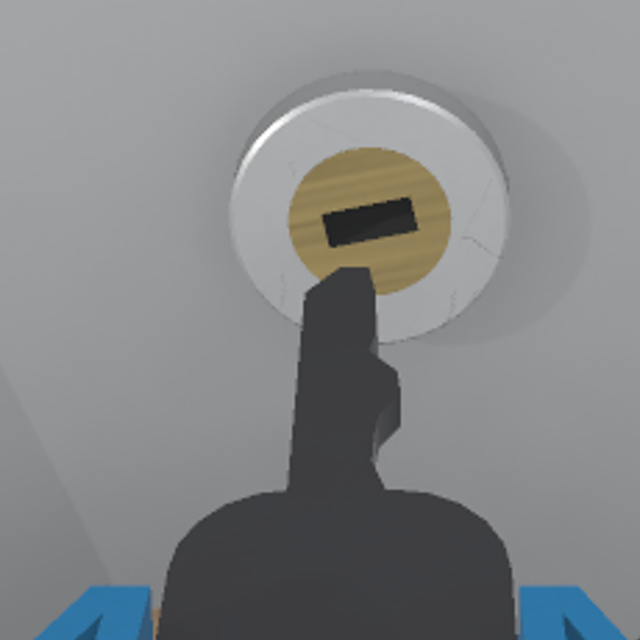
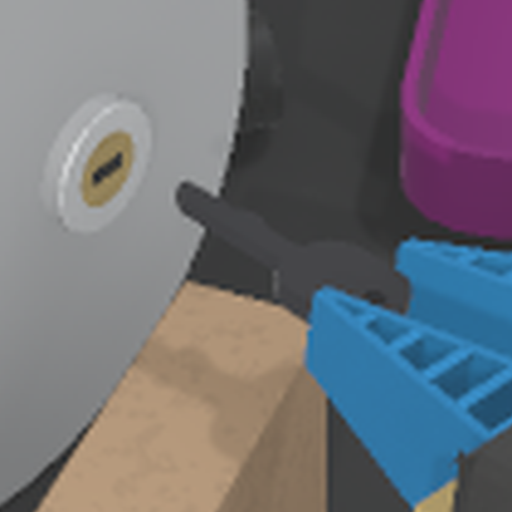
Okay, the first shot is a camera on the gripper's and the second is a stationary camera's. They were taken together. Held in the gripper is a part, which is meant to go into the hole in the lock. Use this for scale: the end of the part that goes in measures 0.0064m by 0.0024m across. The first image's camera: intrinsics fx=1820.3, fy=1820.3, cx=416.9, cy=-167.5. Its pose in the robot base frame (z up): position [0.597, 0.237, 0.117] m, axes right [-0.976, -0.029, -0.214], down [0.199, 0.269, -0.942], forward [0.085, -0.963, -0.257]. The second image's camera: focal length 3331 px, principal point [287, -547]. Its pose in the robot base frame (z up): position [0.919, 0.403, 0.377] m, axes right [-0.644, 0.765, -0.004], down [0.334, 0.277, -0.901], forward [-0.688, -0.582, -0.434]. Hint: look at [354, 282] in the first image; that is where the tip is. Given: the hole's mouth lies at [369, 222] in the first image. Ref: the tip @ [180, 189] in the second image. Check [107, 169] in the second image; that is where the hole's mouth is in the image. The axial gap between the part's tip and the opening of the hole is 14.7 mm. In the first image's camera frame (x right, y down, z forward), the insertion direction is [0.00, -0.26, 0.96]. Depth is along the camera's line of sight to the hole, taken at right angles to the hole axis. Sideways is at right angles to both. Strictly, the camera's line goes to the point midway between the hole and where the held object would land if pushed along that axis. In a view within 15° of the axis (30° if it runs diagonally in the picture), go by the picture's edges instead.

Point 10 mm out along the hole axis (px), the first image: [366, 288]
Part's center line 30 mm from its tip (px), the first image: [339, 613]
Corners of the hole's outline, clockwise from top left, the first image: [320, 213], [410, 195], [418, 230], [329, 248]
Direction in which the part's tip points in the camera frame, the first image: [-0.01, -0.34, 0.94]
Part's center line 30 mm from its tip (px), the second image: [334, 284]
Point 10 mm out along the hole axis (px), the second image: [156, 194]
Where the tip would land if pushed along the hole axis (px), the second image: [107, 151]
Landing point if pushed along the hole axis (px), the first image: [361, 184]
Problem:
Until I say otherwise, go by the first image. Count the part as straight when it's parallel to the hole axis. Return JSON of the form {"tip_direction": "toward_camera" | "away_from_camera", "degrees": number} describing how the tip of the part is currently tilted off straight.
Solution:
{"tip_direction": "toward_camera", "degrees": 5}
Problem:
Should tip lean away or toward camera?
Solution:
away
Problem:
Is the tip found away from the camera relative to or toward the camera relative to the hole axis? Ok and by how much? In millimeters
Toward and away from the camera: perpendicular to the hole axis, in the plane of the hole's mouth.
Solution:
Toward, 3.1 mm
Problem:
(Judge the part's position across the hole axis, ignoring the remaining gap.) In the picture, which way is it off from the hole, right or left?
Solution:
left
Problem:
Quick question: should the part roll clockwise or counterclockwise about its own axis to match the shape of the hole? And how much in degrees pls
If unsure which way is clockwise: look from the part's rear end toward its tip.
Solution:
Counterclockwise, 12 degrees
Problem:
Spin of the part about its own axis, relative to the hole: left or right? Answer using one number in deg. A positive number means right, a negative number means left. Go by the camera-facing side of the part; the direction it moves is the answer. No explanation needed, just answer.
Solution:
12
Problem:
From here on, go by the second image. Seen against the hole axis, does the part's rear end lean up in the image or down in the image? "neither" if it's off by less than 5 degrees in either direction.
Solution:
neither
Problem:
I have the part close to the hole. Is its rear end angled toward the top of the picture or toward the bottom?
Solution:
Bottom
